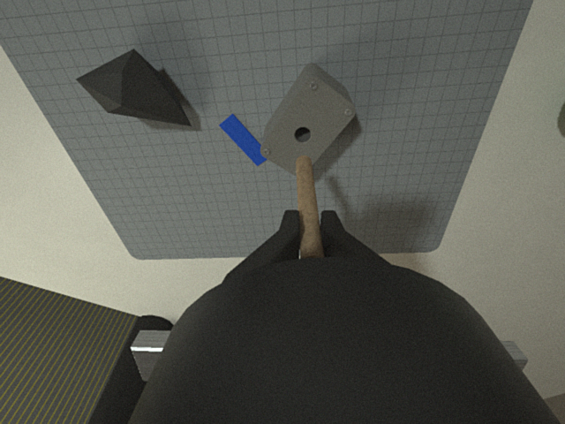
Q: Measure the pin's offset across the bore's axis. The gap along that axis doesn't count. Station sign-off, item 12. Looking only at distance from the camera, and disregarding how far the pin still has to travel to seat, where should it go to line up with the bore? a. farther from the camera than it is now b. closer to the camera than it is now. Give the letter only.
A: b
